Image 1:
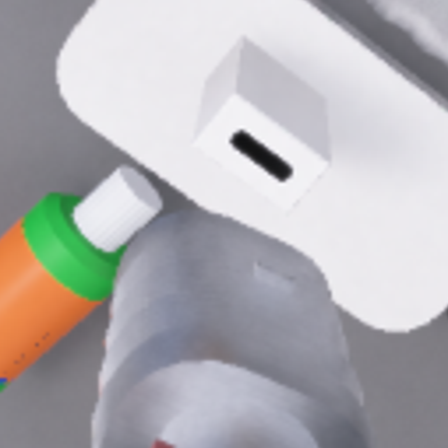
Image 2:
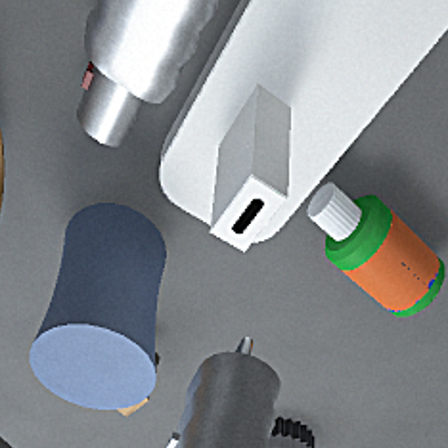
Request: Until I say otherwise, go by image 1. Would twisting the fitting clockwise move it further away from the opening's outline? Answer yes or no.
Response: No
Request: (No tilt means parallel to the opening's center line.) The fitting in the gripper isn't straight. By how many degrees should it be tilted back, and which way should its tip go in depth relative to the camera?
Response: 6°, tip toward the camera
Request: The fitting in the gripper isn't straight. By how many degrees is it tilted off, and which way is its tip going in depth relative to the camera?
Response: 6°, tip away from the camera
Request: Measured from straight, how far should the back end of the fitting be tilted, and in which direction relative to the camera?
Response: 6°, away from the camera
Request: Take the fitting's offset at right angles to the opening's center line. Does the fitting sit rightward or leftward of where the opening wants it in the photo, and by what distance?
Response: Leftward, 4 mm
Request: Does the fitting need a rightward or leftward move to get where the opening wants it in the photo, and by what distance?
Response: Rightward, 4 mm
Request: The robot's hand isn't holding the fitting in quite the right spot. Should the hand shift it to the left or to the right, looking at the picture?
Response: It should shift it to the right.
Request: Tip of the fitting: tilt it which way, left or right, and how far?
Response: 4° to the right
